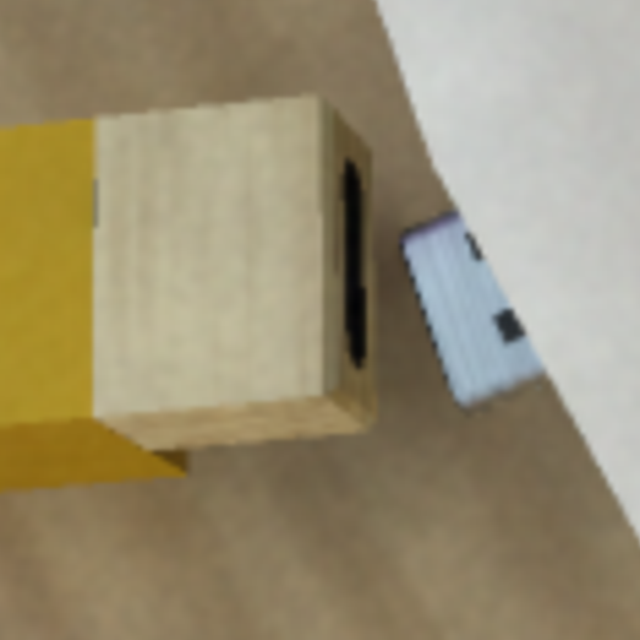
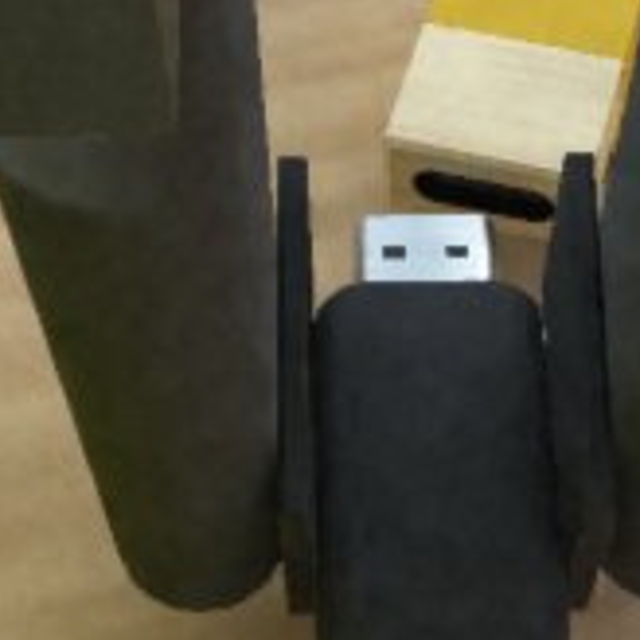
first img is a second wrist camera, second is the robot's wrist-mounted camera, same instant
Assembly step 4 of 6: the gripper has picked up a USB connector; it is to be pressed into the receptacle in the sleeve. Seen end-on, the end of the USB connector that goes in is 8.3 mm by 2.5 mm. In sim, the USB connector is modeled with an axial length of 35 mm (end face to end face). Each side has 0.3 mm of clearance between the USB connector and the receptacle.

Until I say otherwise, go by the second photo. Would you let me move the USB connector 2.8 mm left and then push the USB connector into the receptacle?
Not yet. That move goes the wrong way. Tilt the USB connector's back end 15° left and 11° away from the camera, pivoting on its leading end. Shift the USB connector 2.8 mm right. Then guide it straight in.
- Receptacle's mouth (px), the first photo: (354, 263)
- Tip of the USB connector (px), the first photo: (433, 324)
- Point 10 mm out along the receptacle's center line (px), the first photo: (599, 239)
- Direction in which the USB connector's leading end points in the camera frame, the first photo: [-0.90, 0.41, 0.17]
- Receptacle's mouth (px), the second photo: (483, 196)
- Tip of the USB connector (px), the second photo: (423, 227)
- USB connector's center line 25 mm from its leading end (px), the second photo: (439, 567)
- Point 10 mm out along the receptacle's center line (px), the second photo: (440, 329)
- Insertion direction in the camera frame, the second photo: [0.27, -0.82, 0.51]
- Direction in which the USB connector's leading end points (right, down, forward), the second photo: [-0.02, -0.76, 0.65]
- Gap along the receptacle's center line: 3.2 mm
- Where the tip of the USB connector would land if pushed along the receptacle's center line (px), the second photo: (437, 186)
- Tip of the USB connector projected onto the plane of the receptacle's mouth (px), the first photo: (355, 331)
